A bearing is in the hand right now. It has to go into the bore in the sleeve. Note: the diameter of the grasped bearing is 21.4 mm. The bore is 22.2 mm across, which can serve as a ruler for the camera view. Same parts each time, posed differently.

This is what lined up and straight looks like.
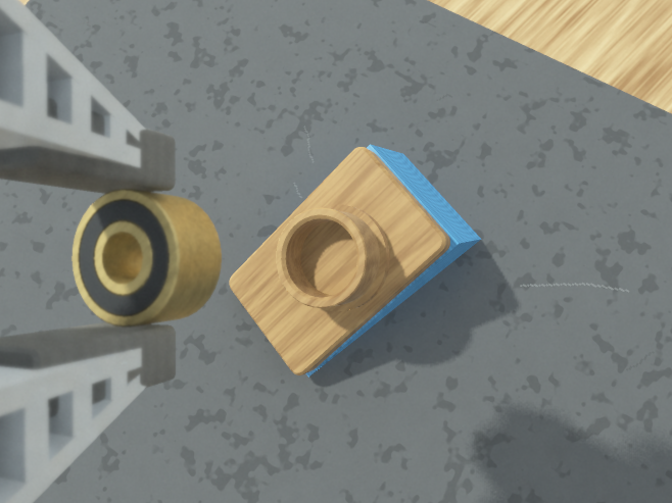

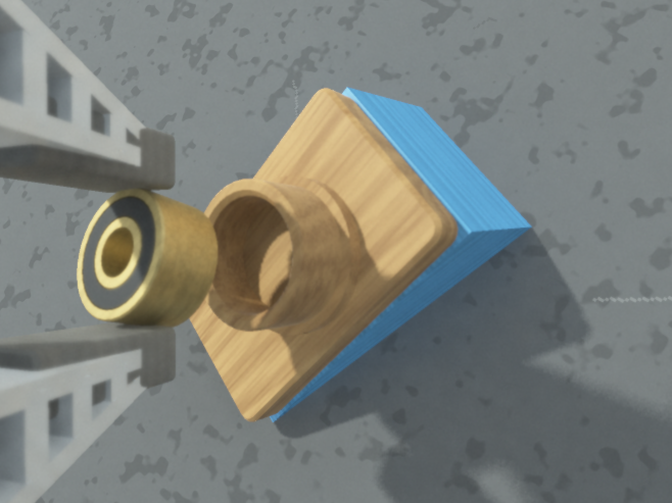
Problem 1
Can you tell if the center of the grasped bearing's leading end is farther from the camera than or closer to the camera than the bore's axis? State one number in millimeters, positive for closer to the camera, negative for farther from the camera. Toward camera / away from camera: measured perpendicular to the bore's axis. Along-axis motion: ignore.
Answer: -4.9

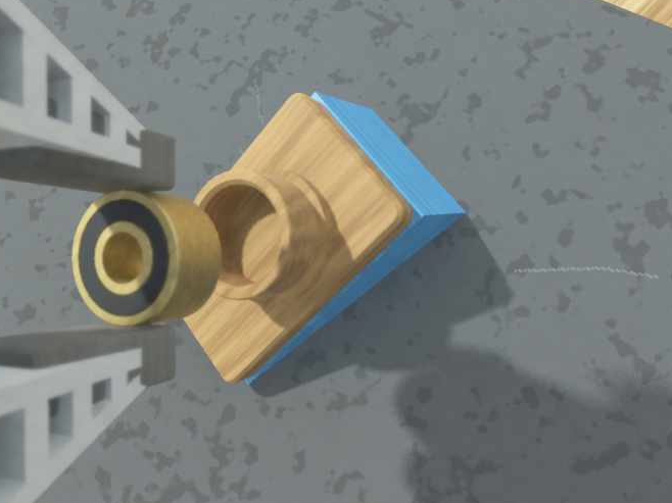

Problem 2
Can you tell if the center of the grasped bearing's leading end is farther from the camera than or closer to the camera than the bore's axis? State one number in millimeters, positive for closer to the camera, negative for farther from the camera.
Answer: +4.1

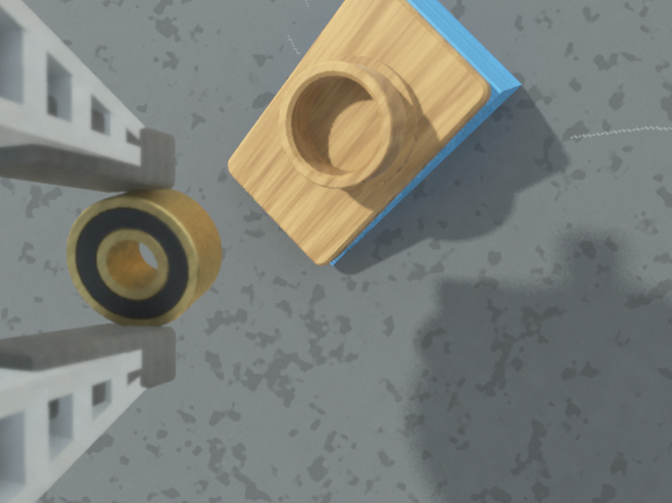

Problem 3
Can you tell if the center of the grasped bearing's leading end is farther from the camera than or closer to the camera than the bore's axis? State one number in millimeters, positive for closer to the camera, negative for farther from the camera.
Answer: -18.3

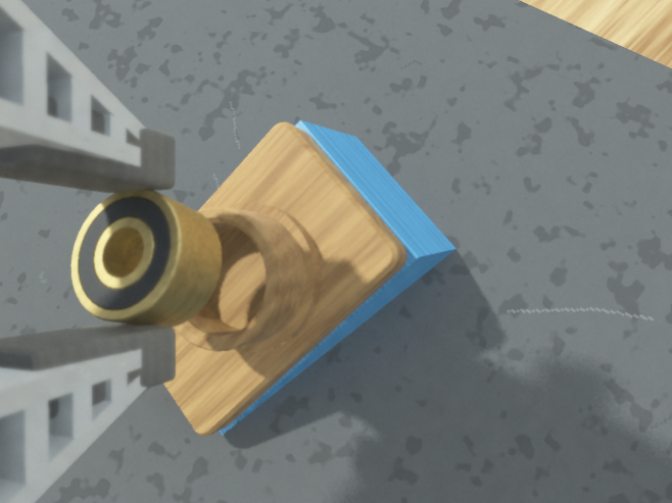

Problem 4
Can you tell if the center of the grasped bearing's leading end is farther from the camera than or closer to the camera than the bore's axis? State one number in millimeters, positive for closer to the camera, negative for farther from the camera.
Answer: 0.0

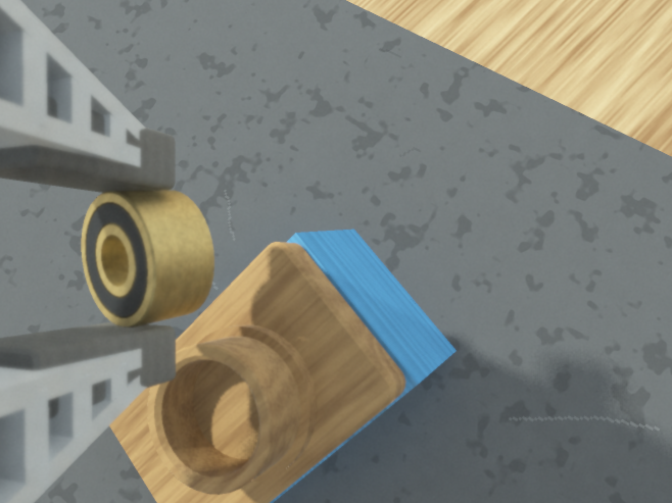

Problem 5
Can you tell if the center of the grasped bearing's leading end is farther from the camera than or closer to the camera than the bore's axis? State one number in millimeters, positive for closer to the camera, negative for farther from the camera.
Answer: +7.7

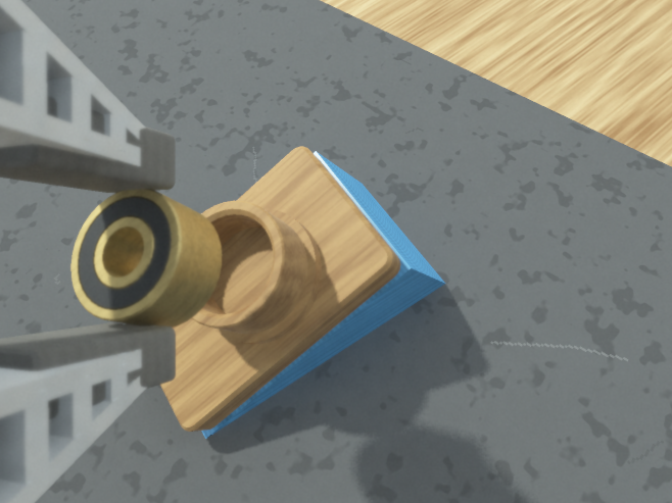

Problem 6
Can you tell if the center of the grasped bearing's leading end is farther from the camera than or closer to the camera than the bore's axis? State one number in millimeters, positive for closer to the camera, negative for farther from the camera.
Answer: +5.4

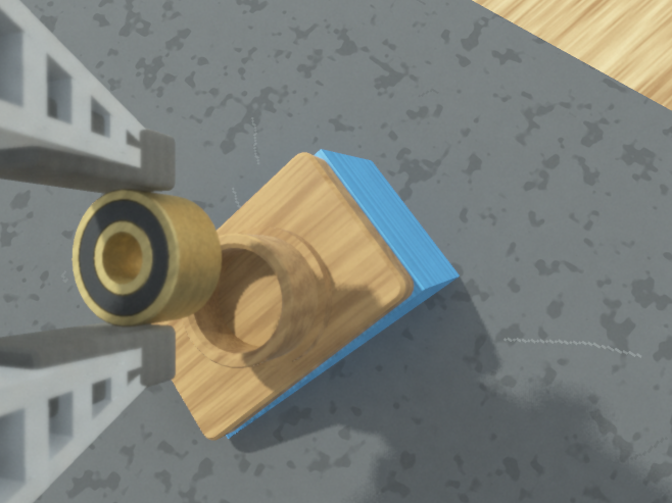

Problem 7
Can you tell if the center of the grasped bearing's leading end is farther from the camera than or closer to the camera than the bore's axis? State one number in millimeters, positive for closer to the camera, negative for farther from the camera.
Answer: +1.2
